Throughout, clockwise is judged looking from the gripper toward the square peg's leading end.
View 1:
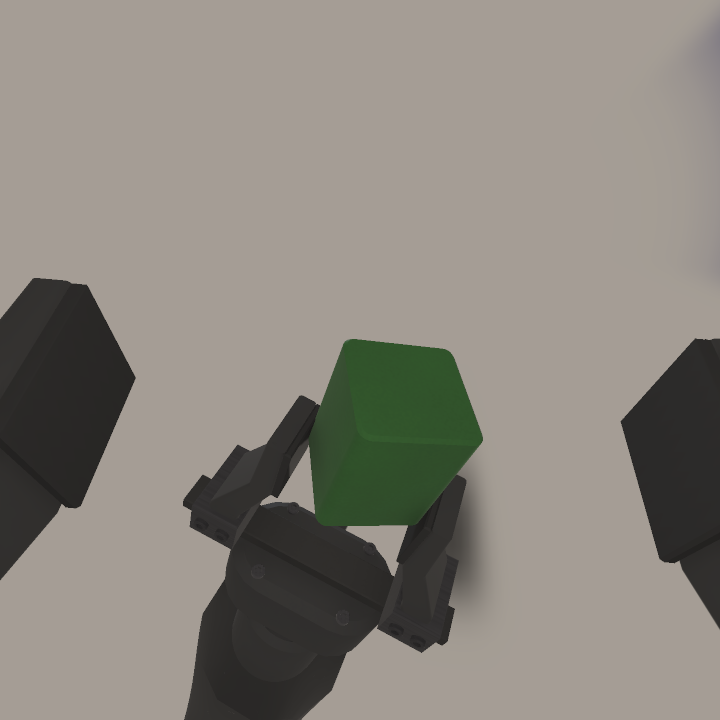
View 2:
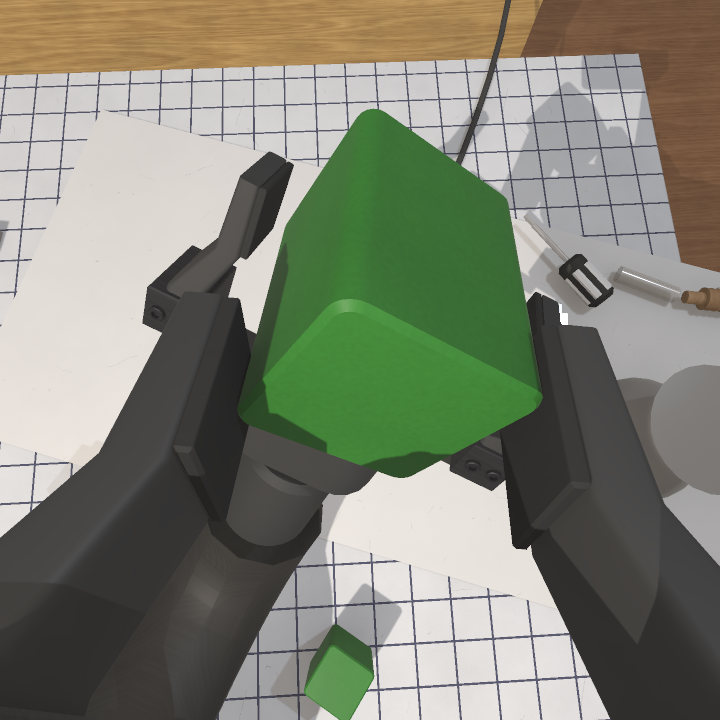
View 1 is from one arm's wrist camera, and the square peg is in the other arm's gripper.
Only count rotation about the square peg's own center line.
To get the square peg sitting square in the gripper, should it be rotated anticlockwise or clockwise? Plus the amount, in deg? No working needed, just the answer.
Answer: 30° anticlockwise
